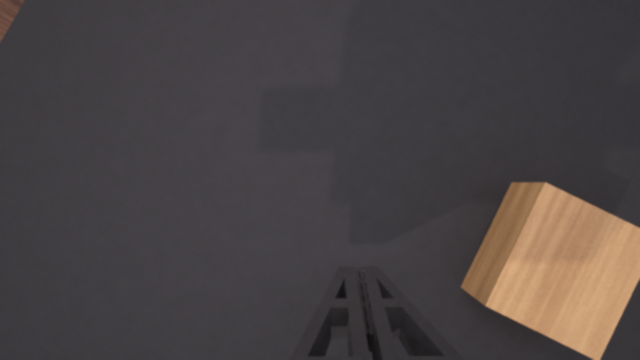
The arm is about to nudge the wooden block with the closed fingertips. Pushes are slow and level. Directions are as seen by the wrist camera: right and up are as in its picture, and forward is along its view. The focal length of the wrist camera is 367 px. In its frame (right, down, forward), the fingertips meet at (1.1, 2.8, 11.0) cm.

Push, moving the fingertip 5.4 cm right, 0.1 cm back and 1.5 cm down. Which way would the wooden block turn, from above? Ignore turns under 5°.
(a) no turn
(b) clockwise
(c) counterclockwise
c

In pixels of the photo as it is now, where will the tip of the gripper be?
(540, 325)

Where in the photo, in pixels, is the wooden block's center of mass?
(551, 264)
